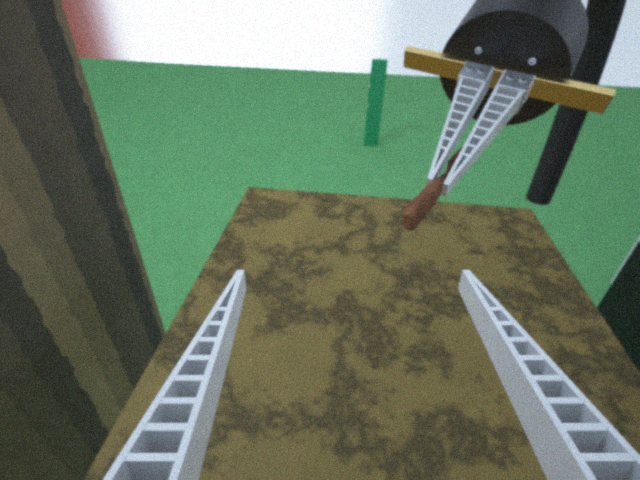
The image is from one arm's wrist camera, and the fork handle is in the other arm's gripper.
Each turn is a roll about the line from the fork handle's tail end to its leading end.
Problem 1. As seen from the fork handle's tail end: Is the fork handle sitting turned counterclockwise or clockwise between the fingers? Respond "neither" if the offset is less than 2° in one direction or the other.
clockwise
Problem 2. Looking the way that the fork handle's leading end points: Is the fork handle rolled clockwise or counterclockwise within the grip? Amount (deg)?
clockwise, 10°
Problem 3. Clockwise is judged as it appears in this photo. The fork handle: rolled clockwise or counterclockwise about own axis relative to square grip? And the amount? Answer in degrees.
counterclockwise, 10°
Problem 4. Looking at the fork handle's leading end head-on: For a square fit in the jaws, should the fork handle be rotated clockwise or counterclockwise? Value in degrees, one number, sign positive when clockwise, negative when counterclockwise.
10
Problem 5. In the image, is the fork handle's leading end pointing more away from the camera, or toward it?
toward
